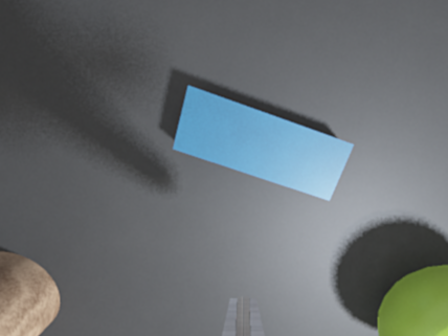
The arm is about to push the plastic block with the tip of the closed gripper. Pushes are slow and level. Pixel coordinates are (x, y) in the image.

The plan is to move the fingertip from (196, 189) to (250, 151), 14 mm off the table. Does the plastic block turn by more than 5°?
Yes
